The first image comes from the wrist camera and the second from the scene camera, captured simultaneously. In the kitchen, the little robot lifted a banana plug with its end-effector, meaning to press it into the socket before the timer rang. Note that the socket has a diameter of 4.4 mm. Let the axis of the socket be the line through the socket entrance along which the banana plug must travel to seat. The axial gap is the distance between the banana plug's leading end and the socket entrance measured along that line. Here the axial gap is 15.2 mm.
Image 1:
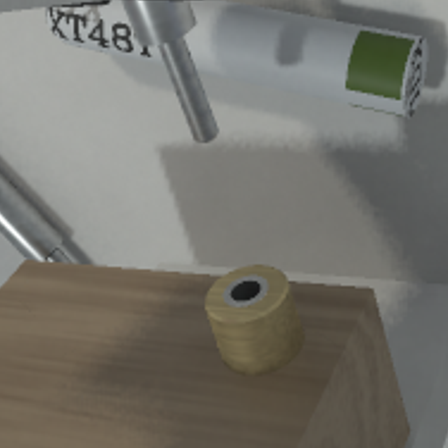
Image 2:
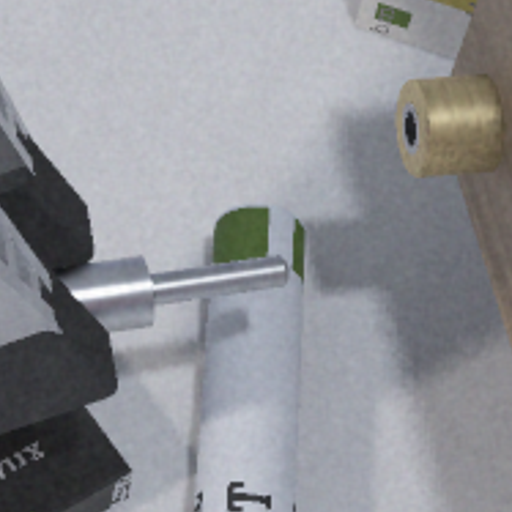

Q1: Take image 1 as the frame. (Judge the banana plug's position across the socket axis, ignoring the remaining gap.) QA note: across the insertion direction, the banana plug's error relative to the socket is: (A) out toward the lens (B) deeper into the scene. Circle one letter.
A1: B
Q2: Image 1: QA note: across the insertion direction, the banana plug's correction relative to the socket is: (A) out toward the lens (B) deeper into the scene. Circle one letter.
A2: A
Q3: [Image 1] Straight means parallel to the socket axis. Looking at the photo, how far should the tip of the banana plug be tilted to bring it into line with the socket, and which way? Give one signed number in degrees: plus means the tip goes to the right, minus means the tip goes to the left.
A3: -3°
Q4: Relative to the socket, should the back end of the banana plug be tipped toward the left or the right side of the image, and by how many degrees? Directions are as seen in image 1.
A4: Toward the right side, 3 degrees
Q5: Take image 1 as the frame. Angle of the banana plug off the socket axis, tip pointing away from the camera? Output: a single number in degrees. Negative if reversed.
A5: -3
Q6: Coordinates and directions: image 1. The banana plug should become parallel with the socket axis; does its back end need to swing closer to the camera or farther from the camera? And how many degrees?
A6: Closer, 3°
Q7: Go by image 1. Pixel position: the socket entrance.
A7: [245, 291]
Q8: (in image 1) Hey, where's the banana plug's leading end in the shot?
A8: [207, 138]
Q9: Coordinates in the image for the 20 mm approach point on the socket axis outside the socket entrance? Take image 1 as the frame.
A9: [207, 171]
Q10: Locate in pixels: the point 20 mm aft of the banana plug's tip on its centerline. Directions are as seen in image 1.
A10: [162, 19]
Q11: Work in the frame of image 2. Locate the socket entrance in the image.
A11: [410, 128]
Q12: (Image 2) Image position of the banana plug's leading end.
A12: [285, 270]
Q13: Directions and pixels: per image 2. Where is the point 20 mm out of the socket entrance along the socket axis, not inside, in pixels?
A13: [250, 140]
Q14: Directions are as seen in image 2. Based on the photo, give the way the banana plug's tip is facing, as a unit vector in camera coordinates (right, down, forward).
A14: [0.98, -0.13, 0.17]
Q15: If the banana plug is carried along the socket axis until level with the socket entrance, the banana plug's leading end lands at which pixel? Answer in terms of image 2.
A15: [402, 260]
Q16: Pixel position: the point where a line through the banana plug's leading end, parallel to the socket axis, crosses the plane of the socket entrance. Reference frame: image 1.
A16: [233, 221]
